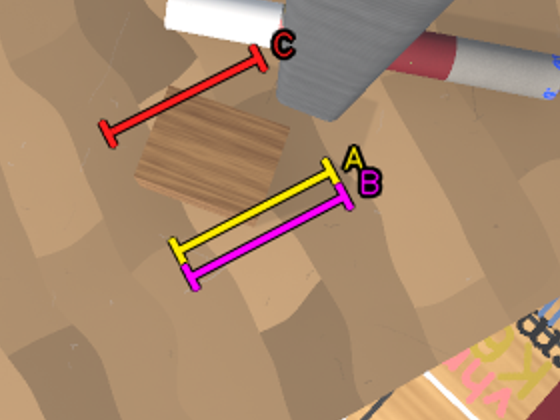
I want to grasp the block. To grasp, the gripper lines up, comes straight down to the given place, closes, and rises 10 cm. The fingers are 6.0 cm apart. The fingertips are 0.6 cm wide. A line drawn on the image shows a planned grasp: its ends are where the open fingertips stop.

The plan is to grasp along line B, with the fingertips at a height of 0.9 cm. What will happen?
The fingers miss it, and close on air.
